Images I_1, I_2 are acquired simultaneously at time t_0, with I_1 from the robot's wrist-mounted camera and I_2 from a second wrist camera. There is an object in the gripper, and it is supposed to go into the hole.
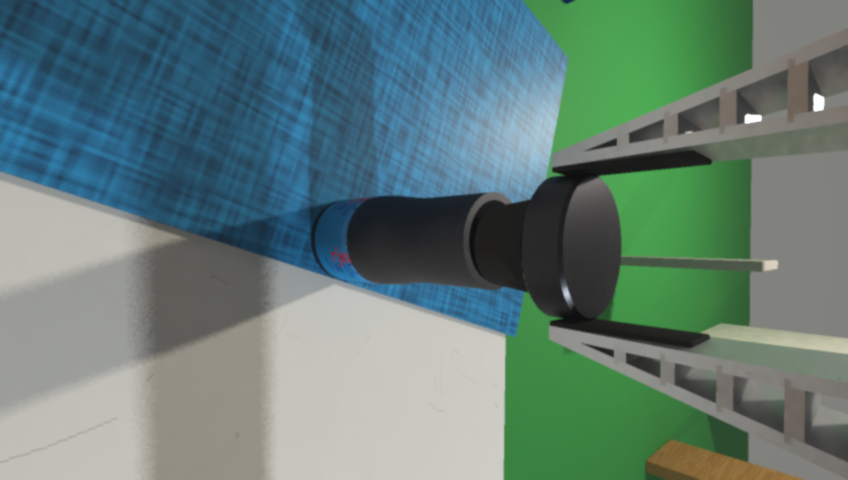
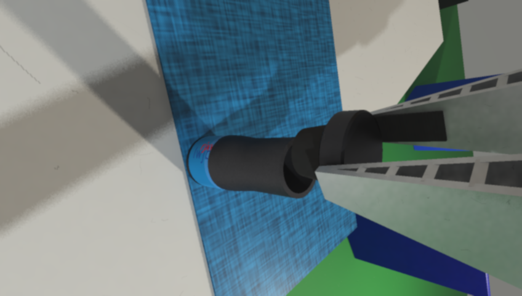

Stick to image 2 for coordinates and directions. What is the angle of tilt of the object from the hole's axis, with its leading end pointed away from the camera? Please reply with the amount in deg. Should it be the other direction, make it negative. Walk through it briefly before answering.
If it were straight, the object would be seen about 53° from end-on
It's seen about 55° from end-on
Its tail end leans 55 - 53 = 2° away from the camera, so its leading end points towards the camera
Answer: -2
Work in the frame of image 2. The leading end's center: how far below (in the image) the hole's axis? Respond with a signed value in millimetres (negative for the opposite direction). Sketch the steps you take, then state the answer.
Leading end at [306, 152], hole at [300, 167]
Gap along the axis ≈ 10.3 mm
Pushed straight in, it lands at [291, 151]
Its miss has a component of 15.4 px up in the image
Scale that way ≈ 1.71 px/mm
Offset = 15.4 / 1.71 = 9.0 mm
Answer: -9.0
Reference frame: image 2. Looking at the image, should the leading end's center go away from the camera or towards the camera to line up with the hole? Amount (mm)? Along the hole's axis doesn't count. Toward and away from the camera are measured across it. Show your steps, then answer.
Image 2: leading end at [306, 152], hole at [300, 167]
Image 1: leading end at [498, 245], hole at [495, 241]
Let g be the gap along the axis, d the offset away from image 2's camera, and s the offset downward in image 2
s ≈ -9.0 mm
In image 2 it looks 2.8 mm out along the axis: 0.79 g + 0.61 d + 0.02 s = 2.8
In image 1 it looks 1.5 mm across the axis (down is positive): -0.81 d + 0.59 s = 1.5
Solving: g = 10.3 mm, d = -8.4 mm
Answer: away, 8.4 mm
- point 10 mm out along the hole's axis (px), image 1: [518, 241]
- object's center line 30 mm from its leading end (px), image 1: [584, 247]
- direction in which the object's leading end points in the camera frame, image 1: [-0.72, -0.01, 0.69]
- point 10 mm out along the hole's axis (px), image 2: [314, 168]
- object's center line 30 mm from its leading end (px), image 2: [358, 155]
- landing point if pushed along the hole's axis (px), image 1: [474, 245]
